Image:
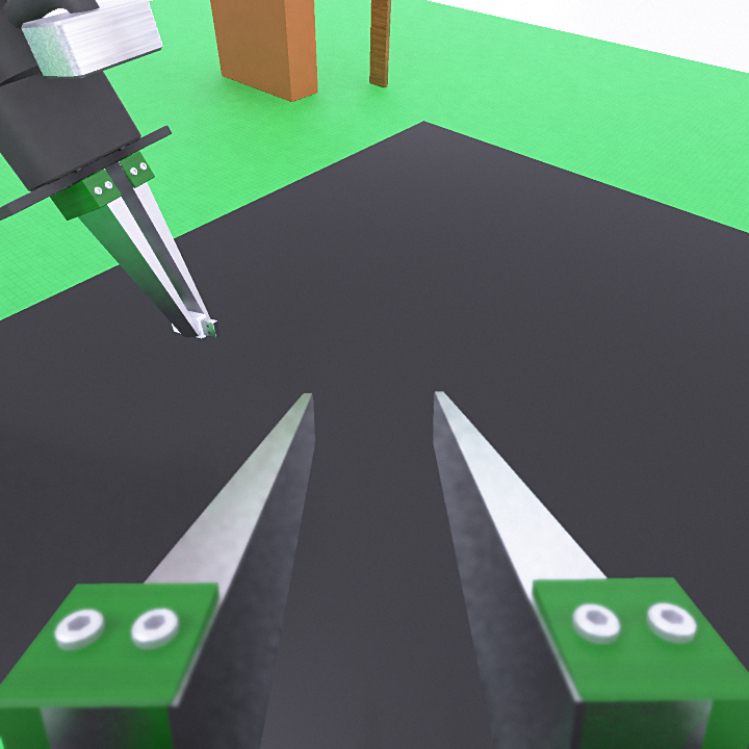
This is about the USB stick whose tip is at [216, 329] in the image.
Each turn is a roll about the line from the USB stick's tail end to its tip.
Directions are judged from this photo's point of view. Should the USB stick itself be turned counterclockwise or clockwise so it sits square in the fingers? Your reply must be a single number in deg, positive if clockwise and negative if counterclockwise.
-9
